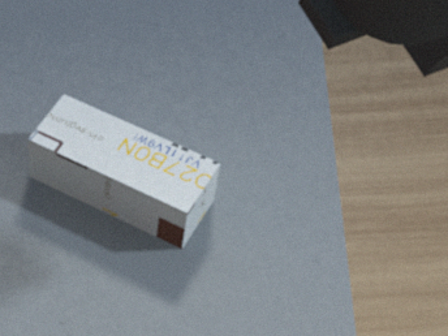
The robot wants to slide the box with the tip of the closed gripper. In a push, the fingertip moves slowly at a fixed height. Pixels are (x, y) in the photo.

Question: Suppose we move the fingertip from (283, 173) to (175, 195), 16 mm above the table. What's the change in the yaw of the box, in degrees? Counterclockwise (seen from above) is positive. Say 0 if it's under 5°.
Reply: -18
